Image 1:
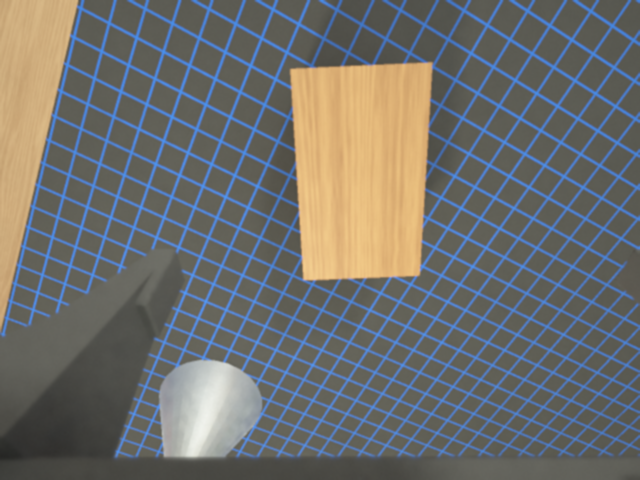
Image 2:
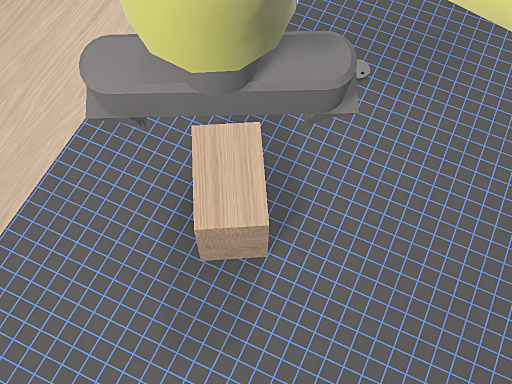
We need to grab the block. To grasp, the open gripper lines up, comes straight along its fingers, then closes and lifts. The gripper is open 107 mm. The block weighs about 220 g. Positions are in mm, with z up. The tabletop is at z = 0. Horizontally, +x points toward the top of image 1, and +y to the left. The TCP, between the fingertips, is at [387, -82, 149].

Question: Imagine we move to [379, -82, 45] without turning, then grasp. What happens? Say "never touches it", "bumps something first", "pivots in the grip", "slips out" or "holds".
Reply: holds
